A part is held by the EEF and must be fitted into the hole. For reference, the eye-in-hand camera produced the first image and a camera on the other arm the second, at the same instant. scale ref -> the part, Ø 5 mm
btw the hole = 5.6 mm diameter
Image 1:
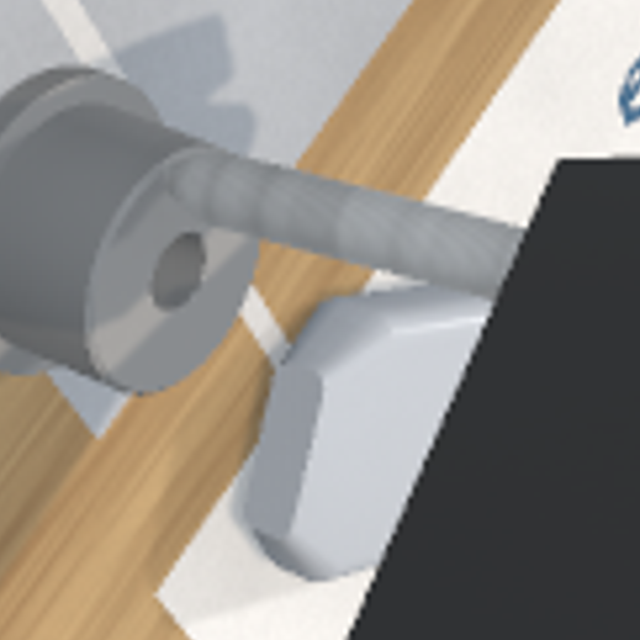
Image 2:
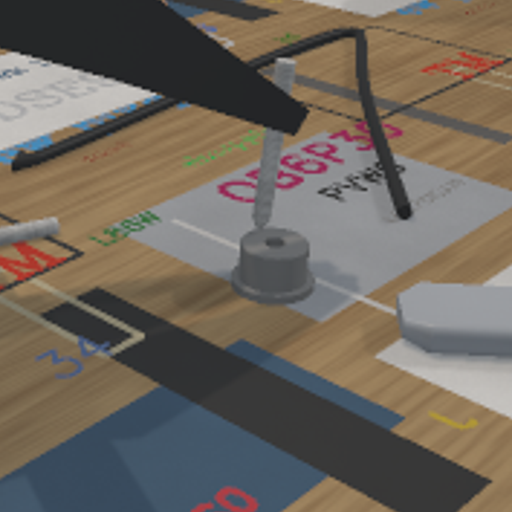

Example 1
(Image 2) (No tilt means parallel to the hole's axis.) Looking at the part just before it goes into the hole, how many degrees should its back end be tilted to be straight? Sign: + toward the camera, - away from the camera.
+5°

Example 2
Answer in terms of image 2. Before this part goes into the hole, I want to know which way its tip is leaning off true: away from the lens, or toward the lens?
Toward the lens

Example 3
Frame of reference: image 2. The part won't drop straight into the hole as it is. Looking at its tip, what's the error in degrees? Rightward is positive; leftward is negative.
-5°

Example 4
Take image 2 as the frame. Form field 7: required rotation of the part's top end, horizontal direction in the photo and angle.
Left, 5°

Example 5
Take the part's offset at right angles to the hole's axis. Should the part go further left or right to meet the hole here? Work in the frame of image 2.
right

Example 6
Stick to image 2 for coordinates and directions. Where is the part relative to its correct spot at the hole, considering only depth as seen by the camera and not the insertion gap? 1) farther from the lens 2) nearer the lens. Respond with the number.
1

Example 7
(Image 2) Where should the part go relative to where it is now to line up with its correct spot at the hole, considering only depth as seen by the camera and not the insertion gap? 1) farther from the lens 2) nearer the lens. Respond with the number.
2

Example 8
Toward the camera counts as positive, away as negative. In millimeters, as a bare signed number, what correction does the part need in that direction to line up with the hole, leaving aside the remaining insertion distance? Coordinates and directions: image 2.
7.0
